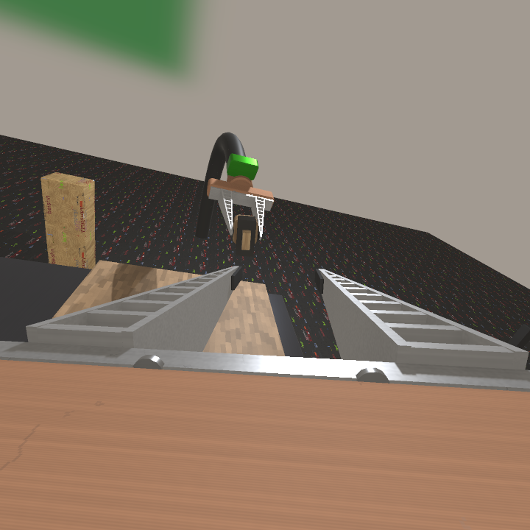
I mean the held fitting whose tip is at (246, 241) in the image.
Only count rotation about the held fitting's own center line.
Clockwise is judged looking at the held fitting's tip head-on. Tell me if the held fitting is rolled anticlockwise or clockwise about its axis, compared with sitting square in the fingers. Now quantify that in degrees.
Anticlockwise, 9°
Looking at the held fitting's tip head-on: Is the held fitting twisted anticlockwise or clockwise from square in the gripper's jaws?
Anticlockwise
